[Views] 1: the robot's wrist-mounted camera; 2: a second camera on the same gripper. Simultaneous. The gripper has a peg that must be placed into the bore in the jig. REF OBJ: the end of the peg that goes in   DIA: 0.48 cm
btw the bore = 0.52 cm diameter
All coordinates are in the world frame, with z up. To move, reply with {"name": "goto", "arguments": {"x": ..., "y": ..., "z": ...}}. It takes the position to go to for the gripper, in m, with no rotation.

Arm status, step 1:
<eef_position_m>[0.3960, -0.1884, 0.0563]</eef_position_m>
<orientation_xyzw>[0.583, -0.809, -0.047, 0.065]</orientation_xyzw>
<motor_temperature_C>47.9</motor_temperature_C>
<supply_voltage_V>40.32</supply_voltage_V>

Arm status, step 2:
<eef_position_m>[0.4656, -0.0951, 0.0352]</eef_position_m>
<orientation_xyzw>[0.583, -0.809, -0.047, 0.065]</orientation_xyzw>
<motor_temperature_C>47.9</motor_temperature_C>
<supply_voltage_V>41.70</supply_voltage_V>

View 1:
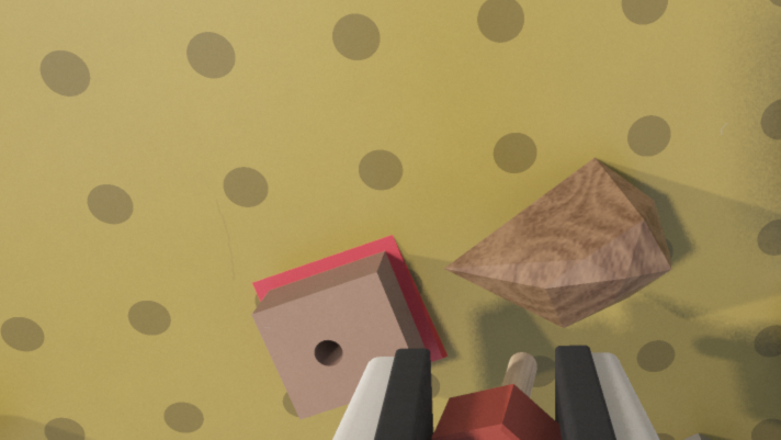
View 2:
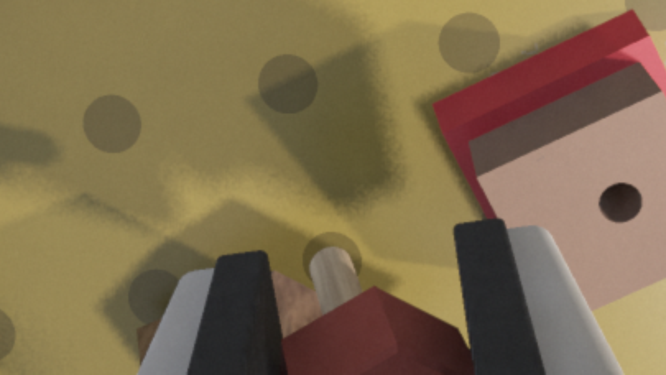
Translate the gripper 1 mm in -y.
{"name": "goto", "arguments": {"x": 0.4656, "y": -0.0961, "z": 0.0352}}
